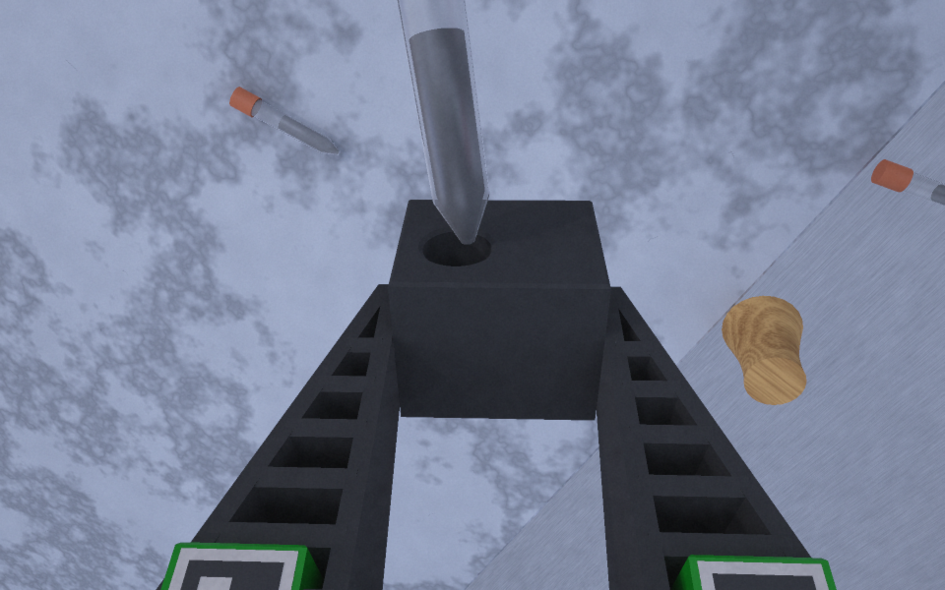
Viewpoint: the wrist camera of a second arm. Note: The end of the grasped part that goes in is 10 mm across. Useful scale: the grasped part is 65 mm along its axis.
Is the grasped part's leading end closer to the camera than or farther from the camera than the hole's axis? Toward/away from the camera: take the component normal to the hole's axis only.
Farther
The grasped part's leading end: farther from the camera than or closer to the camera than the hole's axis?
Farther
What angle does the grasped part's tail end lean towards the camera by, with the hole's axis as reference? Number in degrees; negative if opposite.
-0.4
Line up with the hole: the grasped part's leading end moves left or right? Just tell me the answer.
Left
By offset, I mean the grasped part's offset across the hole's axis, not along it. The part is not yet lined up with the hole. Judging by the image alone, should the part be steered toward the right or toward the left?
Toward the left
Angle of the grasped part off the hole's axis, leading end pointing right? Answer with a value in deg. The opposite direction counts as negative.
+6.6
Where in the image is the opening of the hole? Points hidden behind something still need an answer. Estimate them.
x=457, y=245
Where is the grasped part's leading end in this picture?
x=468, y=240
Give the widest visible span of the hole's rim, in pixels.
69 px
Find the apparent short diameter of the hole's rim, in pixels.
36 px
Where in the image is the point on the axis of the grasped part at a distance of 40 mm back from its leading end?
x=432, y=9
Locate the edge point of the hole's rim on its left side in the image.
x=422, y=246
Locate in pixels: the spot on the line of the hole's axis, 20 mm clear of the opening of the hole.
x=454, y=140
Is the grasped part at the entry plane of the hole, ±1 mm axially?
Yes
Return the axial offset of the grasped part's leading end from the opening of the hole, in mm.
0 mm
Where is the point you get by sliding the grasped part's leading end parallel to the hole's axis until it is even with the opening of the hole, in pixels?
x=468, y=242
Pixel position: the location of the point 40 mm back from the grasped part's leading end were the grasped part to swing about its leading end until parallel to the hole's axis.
x=463, y=7
